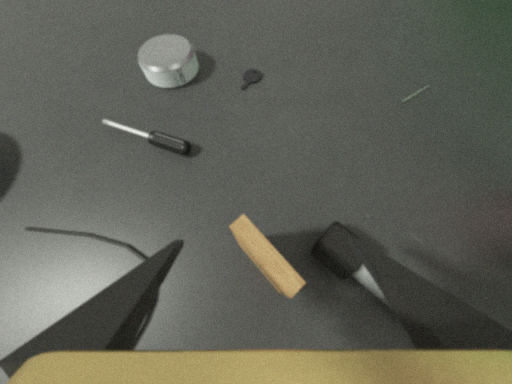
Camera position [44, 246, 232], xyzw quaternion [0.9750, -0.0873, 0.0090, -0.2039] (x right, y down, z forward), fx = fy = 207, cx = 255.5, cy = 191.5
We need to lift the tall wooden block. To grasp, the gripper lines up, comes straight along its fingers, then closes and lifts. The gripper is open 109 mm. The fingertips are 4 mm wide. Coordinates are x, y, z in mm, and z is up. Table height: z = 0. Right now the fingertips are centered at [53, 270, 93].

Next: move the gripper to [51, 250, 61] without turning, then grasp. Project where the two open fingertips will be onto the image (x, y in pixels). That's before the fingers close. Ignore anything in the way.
[196, 275] and [338, 274]

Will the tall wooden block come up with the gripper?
Yes
